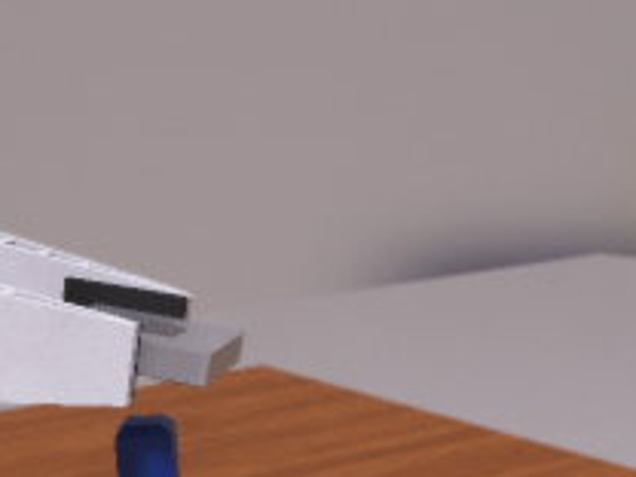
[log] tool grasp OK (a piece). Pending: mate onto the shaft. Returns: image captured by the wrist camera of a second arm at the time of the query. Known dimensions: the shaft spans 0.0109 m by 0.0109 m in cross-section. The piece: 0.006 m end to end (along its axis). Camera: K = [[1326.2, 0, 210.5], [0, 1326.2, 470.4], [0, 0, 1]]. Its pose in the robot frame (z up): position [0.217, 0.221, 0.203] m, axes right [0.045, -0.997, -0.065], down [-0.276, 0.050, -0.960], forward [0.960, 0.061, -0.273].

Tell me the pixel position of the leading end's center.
(144, 359)

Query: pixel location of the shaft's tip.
(144, 419)

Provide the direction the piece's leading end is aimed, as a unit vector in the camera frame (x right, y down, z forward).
[-0.14, 0.95, 0.27]

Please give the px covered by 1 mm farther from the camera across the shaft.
1.2

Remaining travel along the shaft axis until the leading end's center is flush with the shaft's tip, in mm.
12.3 mm

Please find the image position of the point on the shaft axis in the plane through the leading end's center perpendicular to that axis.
(139, 356)

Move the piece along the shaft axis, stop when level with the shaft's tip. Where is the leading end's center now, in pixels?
(149, 423)

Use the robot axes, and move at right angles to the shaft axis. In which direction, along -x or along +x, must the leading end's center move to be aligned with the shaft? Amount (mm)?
Unclear from this view: somewhere between 1.0 mm -x and 9.0 mm +x. A closer look or another angle would help.

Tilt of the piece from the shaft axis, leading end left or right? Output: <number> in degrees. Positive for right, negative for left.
-12

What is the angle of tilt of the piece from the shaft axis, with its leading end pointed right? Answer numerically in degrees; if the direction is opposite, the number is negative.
-12

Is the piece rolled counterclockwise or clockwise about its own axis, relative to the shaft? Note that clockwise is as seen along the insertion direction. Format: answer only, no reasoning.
Clockwise

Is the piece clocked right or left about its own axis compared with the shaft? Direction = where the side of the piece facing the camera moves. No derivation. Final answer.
Left

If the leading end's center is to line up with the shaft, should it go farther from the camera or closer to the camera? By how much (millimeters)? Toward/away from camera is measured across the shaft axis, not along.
Can't tell exactly from this view: somewhere between 3.0 mm closer and 8.0 mm farther. I'd look again from closer, or from another side.

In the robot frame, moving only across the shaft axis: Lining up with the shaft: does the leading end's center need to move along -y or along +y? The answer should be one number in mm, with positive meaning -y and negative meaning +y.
-1.3

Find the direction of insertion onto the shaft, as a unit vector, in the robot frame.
[0.00, 0.00, -1.00]

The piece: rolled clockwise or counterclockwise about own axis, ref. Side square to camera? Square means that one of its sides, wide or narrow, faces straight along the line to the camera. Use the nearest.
Clockwise

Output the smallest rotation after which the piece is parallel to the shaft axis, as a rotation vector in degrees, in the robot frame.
[-12, -1, 0]

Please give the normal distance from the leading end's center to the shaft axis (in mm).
3.5
